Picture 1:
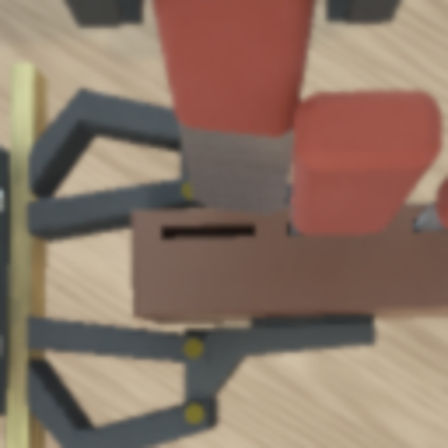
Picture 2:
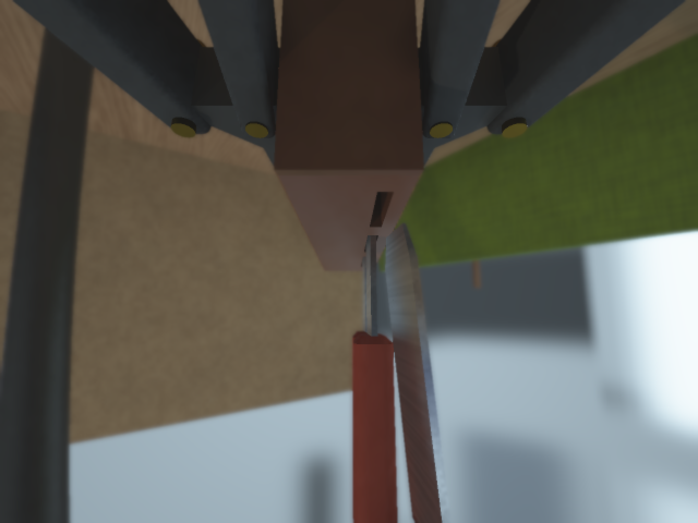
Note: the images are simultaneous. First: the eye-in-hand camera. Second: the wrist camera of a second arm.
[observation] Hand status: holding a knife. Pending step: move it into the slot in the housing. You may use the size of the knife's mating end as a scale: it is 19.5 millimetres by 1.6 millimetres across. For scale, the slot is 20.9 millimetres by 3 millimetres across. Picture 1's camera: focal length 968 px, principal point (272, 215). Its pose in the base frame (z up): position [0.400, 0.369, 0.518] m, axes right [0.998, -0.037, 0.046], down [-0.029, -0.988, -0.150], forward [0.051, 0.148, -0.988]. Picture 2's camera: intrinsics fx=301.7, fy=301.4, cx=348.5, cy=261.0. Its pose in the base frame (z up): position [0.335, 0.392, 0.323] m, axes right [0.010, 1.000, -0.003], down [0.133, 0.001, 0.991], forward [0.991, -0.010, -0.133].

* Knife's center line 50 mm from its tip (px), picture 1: (237, 137)
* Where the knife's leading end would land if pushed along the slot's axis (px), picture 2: (394, 222)

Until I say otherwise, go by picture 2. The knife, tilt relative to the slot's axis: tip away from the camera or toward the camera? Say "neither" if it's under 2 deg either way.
Toward

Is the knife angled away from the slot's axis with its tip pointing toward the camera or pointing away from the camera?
Toward

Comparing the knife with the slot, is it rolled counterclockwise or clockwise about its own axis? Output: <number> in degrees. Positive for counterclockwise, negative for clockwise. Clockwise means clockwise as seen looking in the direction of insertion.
-8

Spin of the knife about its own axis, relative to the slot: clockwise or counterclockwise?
Clockwise
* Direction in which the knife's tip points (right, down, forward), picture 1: [-0.03, 0.24, 0.97]
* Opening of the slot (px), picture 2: (379, 212)
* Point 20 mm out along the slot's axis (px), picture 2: (381, 307)
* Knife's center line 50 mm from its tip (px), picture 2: (422, 463)
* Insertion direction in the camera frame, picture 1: [0.01, 0.15, 0.99]
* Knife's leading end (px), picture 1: (239, 209)
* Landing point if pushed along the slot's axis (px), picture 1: (239, 211)
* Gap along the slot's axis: 2.0 mm
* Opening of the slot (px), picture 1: (208, 231)

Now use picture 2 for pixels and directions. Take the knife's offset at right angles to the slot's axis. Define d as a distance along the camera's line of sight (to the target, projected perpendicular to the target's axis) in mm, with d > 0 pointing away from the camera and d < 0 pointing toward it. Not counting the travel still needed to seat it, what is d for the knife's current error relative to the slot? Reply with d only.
7.6

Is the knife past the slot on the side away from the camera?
Yes
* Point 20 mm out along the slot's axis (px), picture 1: (200, 217)
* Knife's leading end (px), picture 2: (395, 230)
